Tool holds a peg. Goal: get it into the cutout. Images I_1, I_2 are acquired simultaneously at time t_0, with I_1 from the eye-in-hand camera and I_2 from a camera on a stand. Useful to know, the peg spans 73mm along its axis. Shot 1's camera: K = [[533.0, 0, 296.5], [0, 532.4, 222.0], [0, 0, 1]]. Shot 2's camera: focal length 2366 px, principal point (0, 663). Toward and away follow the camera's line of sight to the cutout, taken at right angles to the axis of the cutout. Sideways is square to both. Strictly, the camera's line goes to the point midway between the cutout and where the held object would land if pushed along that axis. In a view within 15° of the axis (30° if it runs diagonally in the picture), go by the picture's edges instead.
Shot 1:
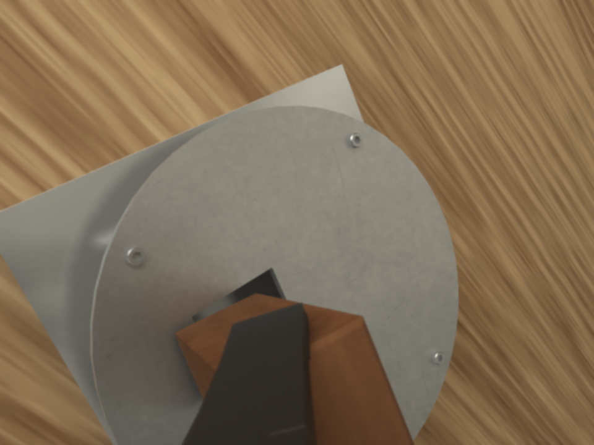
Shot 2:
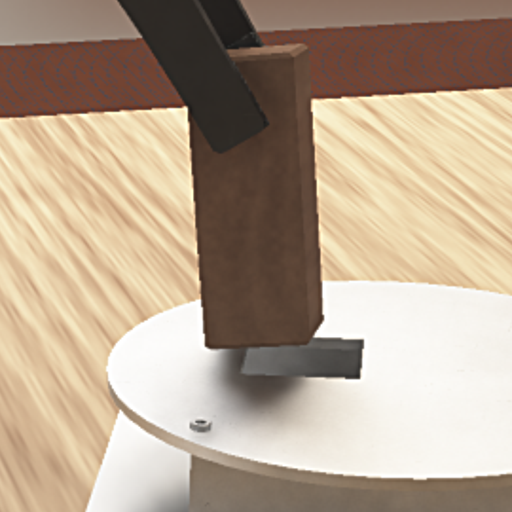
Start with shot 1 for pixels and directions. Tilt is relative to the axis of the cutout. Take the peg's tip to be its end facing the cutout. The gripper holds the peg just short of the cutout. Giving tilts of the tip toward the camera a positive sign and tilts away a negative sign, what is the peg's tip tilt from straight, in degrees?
-11°
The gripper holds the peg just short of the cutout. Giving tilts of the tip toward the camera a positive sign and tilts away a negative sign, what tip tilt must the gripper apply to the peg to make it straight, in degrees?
+11°
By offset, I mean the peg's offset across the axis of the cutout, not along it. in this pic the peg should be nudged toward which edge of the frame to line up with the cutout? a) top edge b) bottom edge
a
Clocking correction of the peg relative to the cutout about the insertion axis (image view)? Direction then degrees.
CCW 5 deg
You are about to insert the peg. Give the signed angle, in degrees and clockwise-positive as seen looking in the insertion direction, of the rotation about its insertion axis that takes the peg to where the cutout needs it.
-5°
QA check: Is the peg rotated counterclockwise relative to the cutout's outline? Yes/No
No
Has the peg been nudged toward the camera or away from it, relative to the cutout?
Toward it
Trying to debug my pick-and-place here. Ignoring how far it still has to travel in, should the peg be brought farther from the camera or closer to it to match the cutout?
Farther
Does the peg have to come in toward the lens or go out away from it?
out
